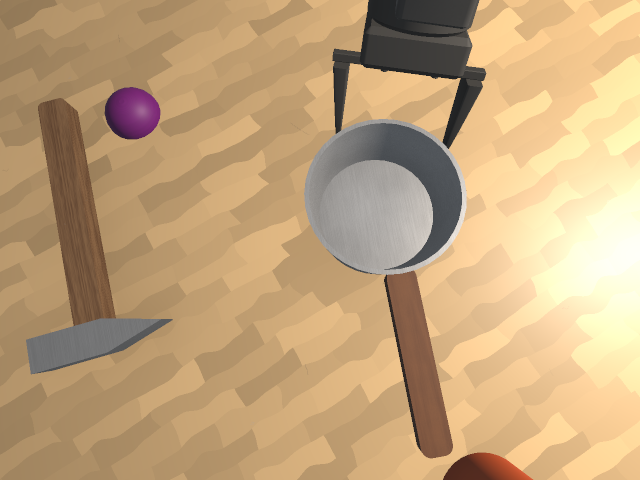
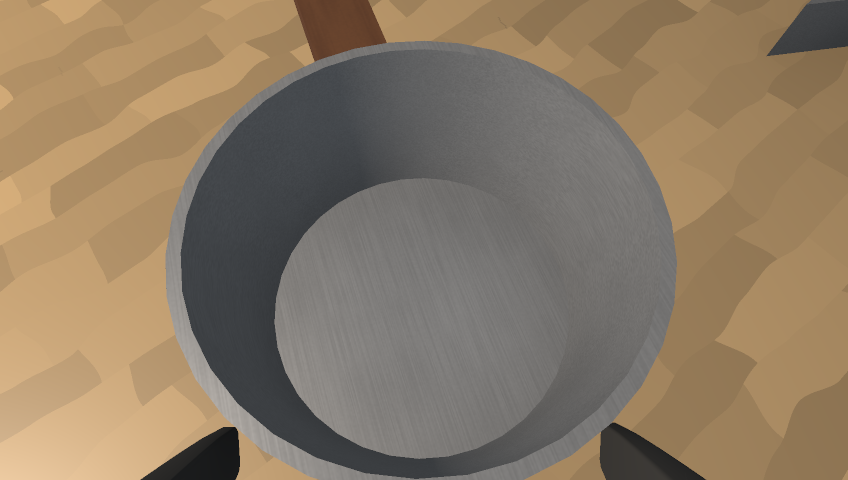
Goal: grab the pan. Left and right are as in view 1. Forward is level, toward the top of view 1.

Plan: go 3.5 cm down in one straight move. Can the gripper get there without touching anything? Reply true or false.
true
